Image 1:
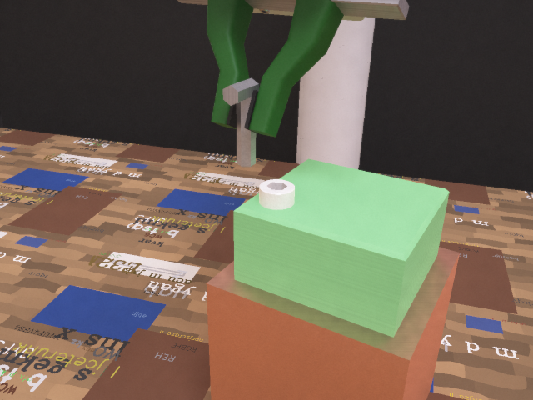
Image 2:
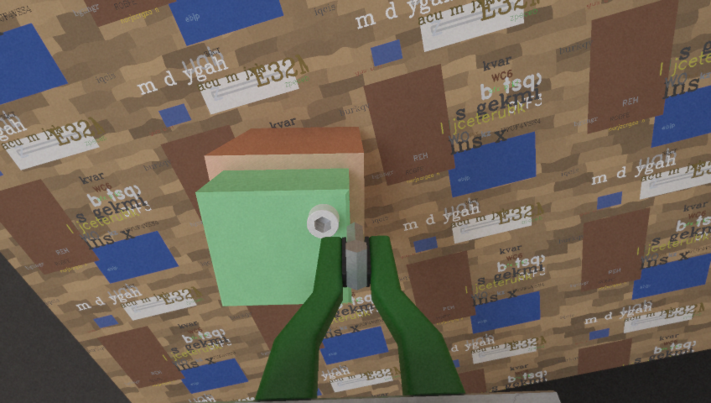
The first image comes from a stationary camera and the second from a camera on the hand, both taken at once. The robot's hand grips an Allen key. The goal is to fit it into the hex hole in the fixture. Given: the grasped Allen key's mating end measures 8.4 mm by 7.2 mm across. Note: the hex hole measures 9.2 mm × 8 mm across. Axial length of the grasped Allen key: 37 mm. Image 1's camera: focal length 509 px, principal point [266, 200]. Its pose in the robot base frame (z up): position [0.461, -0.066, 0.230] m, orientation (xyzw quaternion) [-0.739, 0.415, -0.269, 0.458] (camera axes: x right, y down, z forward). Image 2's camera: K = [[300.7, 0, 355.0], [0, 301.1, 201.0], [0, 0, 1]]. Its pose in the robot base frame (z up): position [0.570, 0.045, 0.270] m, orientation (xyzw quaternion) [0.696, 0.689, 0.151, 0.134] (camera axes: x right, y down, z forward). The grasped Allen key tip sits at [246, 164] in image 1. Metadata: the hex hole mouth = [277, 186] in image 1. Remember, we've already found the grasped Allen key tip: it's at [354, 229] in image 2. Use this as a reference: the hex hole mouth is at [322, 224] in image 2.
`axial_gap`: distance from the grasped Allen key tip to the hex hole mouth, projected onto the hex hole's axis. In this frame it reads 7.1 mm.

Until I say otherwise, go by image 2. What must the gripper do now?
Shift the Allen key 15.3 mm left and 2.3 mm away from the camera. Then push it straight in.
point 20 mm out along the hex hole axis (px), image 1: [278, 142]
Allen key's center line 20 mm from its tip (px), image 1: [246, 120]
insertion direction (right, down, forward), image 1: [-0.02, 0.90, 0.44]
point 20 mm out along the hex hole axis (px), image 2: [319, 246]
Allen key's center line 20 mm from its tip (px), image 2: [355, 253]
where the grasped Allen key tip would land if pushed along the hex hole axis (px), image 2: [354, 222]
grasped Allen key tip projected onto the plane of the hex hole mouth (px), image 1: [246, 179]

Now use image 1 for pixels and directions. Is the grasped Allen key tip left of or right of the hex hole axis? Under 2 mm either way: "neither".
left
